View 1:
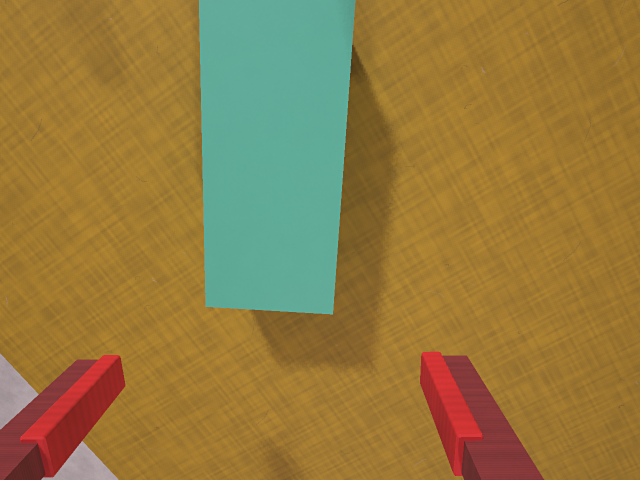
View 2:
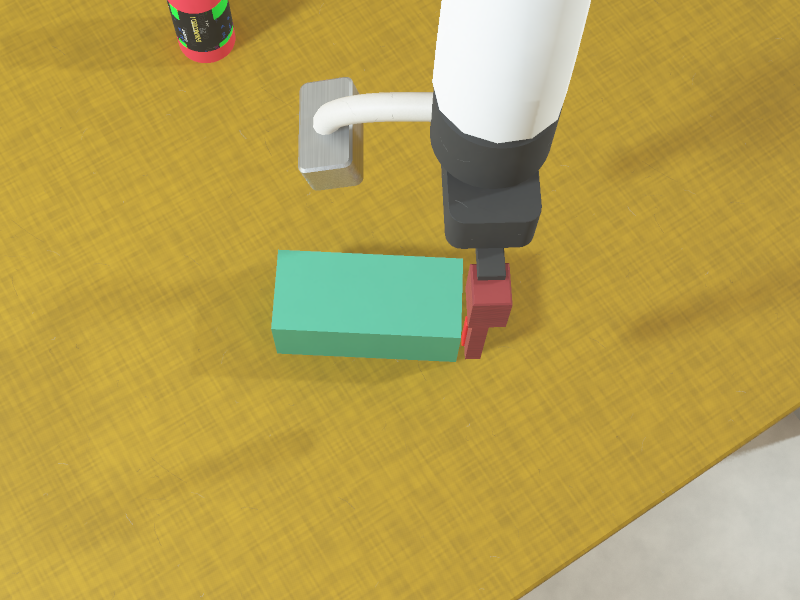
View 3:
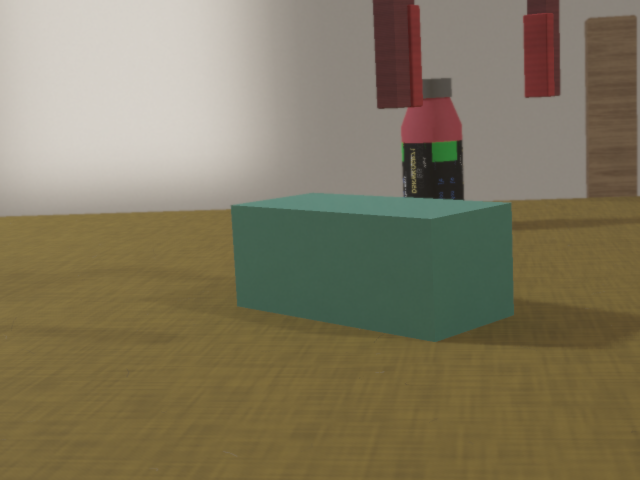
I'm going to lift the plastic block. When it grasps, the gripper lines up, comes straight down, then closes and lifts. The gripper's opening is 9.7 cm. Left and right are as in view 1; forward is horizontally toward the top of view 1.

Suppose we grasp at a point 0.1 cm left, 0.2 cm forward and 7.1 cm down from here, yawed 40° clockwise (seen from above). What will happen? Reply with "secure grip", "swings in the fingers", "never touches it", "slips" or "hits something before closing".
slips
